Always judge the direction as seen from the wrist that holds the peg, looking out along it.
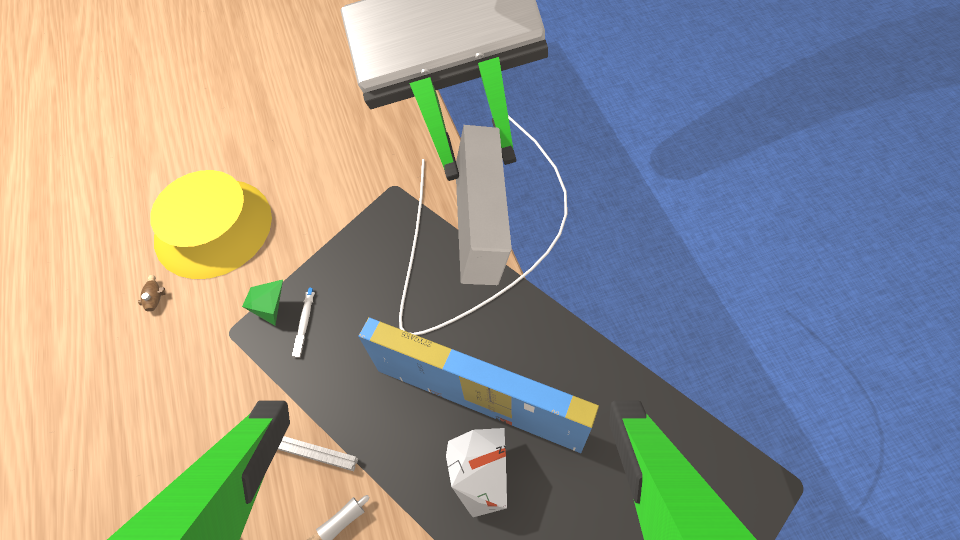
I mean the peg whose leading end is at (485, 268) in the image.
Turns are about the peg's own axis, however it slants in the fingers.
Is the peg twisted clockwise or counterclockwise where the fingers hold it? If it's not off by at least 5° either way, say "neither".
Counterclockwise
